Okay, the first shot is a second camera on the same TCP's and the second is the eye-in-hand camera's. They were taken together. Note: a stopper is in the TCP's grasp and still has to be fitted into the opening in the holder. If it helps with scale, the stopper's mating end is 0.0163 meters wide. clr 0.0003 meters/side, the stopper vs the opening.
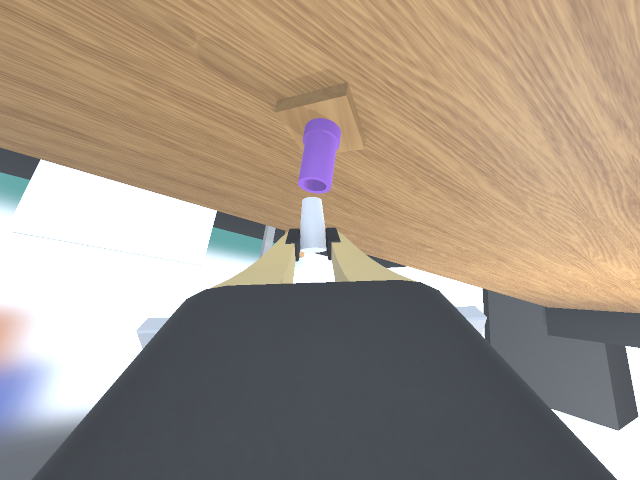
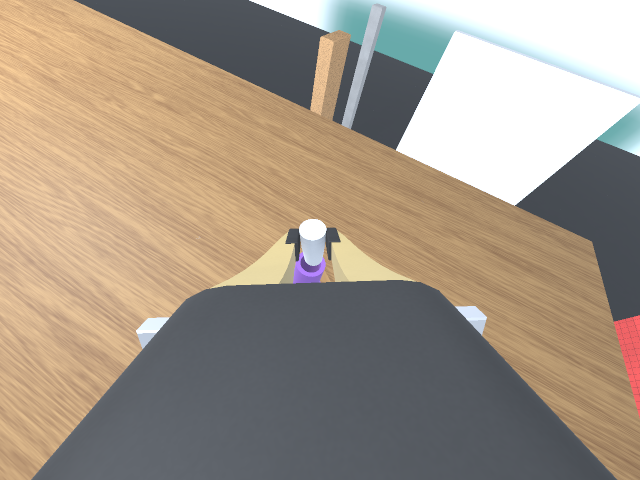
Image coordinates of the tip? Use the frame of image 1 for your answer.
[311, 200]

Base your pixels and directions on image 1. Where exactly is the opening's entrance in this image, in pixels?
[314, 185]

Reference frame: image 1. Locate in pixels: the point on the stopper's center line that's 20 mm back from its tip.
[312, 228]

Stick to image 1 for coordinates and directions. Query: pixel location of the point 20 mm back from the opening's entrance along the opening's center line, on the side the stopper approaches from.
[310, 211]

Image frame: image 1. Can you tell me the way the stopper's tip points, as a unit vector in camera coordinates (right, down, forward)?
[-0.03, -0.97, 0.24]

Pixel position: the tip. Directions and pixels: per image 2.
[313, 258]

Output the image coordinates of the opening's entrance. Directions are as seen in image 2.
[310, 263]

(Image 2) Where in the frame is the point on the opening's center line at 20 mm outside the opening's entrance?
[314, 249]

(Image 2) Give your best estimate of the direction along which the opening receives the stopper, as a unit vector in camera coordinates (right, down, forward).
[-0.17, 0.57, 0.81]

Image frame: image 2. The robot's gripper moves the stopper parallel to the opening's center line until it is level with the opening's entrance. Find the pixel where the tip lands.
[311, 266]

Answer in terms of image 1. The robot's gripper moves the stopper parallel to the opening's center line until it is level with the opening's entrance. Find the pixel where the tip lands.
[314, 183]

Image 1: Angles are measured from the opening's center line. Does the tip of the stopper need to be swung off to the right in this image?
Yes.

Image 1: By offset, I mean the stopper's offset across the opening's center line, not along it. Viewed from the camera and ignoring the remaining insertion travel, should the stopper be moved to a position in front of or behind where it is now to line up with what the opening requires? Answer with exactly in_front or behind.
behind
